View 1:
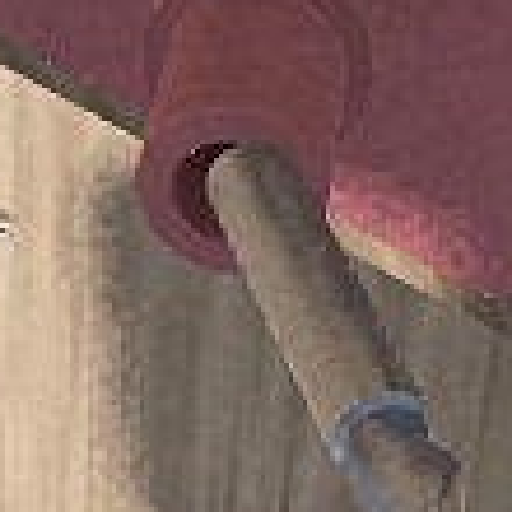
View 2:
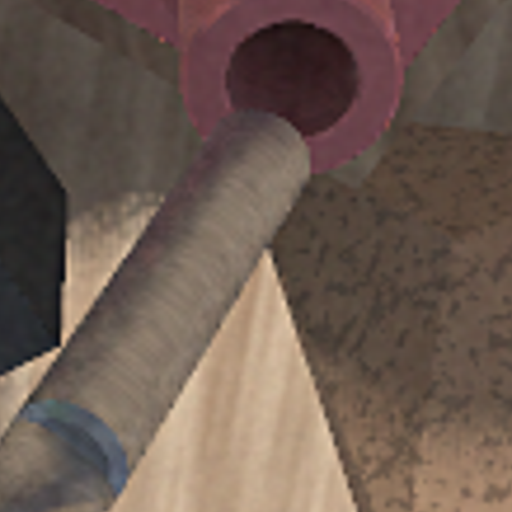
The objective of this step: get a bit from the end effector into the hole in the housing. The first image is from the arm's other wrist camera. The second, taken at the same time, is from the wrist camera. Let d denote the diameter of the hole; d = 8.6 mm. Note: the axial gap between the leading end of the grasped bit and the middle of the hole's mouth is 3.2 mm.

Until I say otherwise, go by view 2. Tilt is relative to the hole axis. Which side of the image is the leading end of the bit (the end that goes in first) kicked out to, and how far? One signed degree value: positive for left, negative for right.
-20.0°
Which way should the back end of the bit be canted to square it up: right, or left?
It should be canted right.
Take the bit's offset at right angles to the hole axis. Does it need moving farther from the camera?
No.
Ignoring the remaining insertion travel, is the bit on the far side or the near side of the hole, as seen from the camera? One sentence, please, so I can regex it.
It is on the far side.
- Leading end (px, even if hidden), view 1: (250, 178)
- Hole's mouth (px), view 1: (231, 194)
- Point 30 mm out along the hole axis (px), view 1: (181, 434)
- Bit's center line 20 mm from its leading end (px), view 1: (325, 322)
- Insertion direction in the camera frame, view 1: [-0.01, -0.62, 0.78]
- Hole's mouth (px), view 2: (292, 83)
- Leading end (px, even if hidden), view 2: (262, 151)
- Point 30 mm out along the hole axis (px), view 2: (323, 350)
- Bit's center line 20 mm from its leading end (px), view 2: (155, 317)
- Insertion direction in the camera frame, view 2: [0.00, -0.39, 0.92]
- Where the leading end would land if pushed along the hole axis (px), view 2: (260, 127)
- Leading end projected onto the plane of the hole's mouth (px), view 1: (254, 156)
